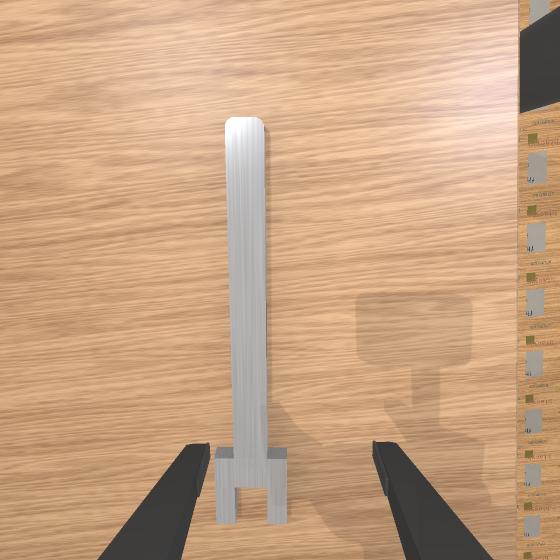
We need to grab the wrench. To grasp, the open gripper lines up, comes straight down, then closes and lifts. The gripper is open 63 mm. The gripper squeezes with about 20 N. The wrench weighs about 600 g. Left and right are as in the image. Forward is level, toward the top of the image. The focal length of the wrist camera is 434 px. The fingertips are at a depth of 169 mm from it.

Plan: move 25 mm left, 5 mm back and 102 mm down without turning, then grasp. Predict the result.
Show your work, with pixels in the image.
Open fingertips: (198, 359) and (299, 357)
Their height above the table: 5 mm
Way in: clear.
The fingers overlap it by 7 mm from their tips.
Width at the pads: 20 mm
Once gripped, the pads press on it head-on.
Weight: about 600 g
Center of mass: (249, 356), 2 mm horizontally from the middle of where it's gripped
The pads can hold that.
Answer: It's held firmly, and lifts cleanly.

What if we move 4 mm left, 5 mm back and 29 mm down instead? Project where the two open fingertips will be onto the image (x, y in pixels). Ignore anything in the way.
(212, 420) and (350, 419)

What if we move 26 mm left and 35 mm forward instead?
(136, 364) and (305, 362)
